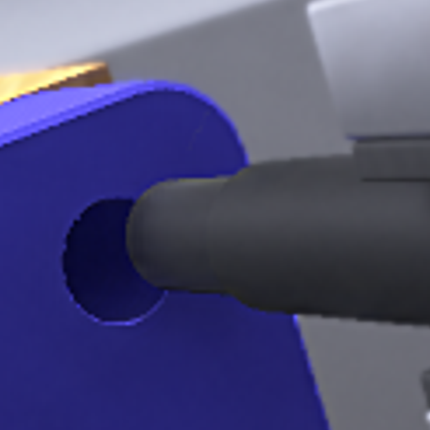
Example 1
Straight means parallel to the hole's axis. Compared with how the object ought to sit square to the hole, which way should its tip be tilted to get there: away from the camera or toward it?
Toward it
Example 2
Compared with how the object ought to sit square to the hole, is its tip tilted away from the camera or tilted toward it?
Away from the camera
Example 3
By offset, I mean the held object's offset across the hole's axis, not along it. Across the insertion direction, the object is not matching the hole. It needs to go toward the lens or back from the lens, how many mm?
Toward the lens, 3.7 mm.
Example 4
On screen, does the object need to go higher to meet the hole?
No
